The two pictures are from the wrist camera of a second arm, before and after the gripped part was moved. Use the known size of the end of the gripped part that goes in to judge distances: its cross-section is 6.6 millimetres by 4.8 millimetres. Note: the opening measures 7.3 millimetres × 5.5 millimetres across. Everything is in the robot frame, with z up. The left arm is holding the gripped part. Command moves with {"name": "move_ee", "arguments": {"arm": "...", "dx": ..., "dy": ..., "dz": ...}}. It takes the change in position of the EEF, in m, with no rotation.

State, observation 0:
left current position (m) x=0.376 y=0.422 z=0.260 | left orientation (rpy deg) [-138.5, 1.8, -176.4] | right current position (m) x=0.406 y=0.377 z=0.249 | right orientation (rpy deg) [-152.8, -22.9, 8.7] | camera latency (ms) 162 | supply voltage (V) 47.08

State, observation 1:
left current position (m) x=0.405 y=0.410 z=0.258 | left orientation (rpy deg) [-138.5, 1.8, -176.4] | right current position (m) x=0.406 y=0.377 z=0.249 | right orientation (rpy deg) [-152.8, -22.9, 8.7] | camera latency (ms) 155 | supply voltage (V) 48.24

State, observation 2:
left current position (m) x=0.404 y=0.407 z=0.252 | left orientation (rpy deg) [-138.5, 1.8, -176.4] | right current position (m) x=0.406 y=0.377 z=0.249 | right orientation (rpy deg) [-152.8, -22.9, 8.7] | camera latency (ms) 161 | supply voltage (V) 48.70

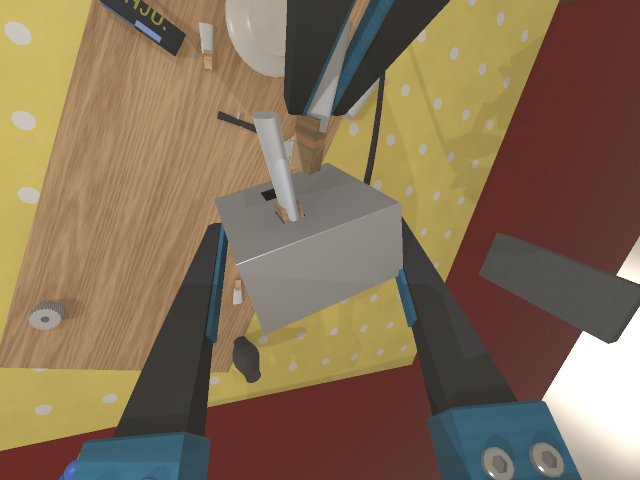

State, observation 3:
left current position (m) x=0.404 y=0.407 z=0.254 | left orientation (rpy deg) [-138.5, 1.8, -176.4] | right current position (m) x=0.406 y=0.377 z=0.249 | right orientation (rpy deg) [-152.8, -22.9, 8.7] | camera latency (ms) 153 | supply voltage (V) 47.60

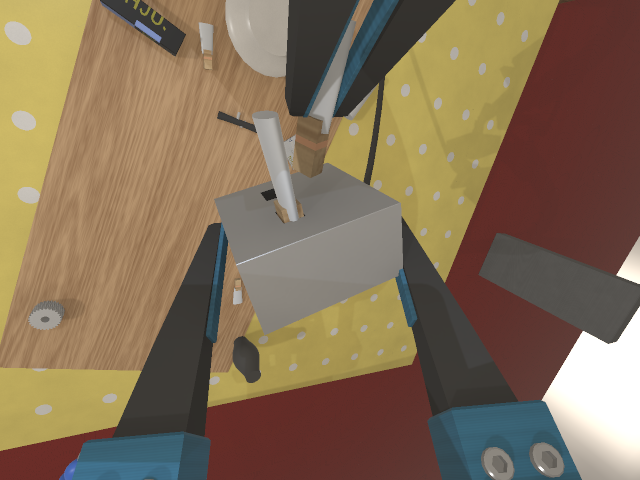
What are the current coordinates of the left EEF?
x=0.404 y=0.407 z=0.254

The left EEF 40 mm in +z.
{"name": "move_ee", "arguments": {"arm": "left", "dx": 0.000, "dy": 0.000, "dz": 0.040}}
